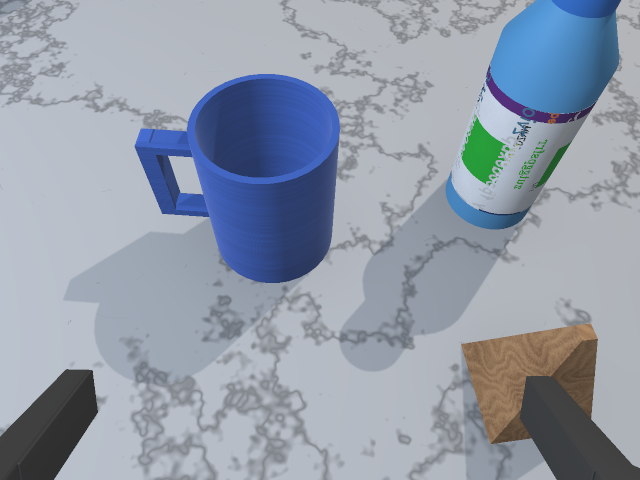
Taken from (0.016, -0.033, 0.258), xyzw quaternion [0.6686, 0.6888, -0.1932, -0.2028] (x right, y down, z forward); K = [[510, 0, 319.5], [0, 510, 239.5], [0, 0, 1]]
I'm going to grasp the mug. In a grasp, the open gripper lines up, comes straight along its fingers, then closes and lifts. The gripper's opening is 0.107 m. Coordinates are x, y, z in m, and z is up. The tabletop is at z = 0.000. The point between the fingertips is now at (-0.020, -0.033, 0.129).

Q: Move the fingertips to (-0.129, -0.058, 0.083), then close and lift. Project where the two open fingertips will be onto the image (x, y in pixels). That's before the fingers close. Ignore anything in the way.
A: (139, 172) and (382, 177)

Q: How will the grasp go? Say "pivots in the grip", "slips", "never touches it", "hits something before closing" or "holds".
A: slips

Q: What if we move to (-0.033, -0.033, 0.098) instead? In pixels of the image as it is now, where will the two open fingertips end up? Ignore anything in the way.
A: (140, 379) and (480, 384)
